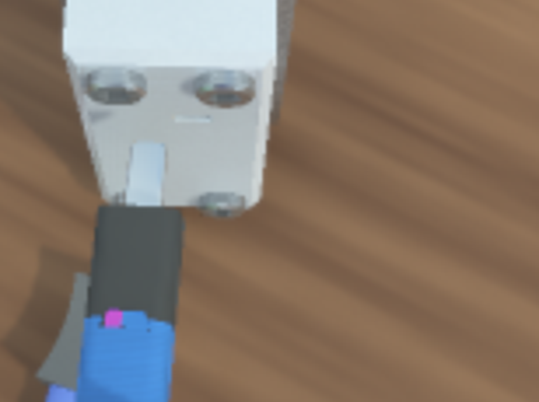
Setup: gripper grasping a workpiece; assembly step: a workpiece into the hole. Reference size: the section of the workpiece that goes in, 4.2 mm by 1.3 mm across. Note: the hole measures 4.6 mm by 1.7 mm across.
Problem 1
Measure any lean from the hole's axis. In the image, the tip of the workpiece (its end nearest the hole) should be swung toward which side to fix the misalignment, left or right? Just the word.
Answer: left
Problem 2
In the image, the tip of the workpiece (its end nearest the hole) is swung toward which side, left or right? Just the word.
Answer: right
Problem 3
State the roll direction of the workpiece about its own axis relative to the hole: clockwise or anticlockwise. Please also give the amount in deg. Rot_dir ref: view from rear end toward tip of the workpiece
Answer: Can't tell exactly from this view: probably between 18.0° clockwise and 26.0° anticlockwise. I'd look again from closer, or from another side.
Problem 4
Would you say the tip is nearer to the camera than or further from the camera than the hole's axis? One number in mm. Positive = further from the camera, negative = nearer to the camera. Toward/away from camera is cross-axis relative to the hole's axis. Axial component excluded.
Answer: -8.6
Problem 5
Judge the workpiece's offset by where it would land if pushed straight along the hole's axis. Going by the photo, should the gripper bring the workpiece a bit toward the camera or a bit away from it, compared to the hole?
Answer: A bit away from the camera, 8.6 mm.
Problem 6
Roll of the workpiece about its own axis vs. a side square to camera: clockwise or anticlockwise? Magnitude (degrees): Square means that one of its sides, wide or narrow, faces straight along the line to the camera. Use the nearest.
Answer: Can't tell exactly from this view: somewhere between 27.0° clockwise and 16.0° anticlockwise. I'd look again from closer, or from another side.
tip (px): (149, 143)
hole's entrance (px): (193, 118)
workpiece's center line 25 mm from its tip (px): (124, 380)
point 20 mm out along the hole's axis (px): (188, 289)
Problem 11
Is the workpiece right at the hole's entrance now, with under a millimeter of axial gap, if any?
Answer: no
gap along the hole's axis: 6.1 mm
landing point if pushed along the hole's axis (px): (151, 91)
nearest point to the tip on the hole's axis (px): (192, 168)
